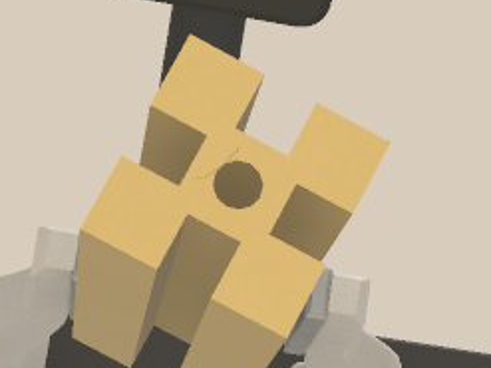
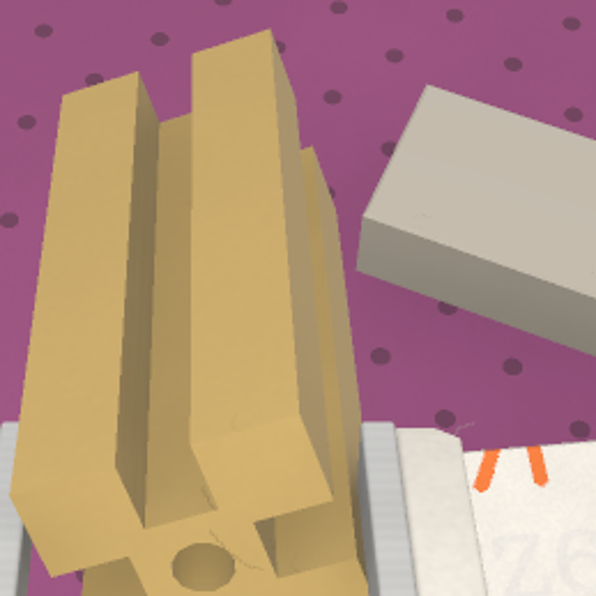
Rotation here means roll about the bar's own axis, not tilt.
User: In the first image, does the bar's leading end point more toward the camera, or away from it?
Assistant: toward
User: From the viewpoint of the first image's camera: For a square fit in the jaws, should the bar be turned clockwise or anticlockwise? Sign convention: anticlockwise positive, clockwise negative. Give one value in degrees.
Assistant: 19
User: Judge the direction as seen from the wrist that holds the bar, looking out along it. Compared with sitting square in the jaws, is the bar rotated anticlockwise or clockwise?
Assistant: anticlockwise
